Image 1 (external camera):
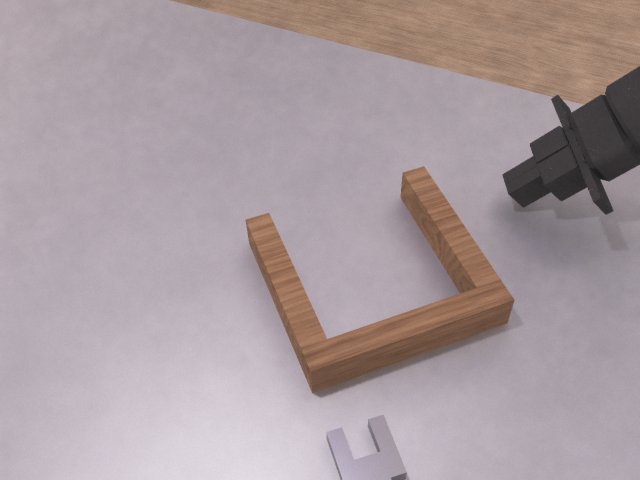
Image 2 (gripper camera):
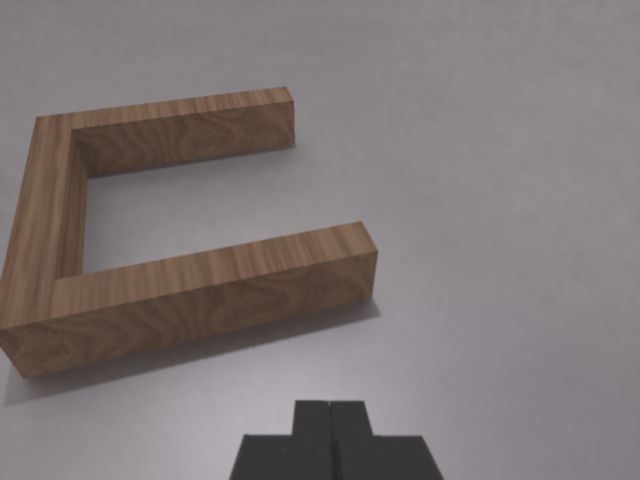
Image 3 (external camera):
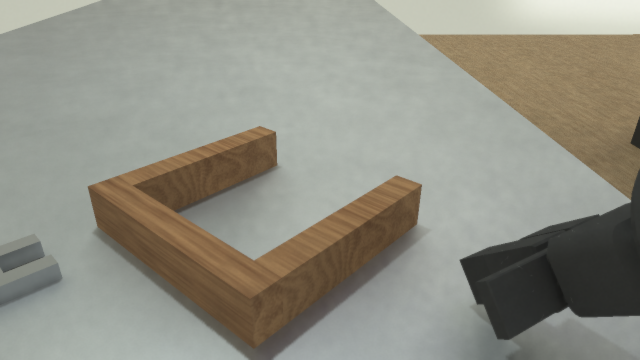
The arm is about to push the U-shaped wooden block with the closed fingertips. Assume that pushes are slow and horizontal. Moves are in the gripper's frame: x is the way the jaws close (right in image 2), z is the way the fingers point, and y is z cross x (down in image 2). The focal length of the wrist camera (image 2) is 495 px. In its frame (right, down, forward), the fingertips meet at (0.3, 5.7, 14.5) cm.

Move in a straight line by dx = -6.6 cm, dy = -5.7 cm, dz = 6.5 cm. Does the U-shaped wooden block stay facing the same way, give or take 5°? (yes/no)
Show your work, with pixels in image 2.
The push goes from (329, 435) to (169, 234).
In image 2, it goes mostly up.
The center of mass is at (149, 203).
The push's line passes through the center of mass.
Pushing up, through the center of mass, slides it with almost no turn.
Answer: yes

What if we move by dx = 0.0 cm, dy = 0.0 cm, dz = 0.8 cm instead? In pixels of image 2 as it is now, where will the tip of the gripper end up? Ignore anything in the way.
(328, 424)

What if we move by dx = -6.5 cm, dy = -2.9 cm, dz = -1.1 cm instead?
(89, 345)
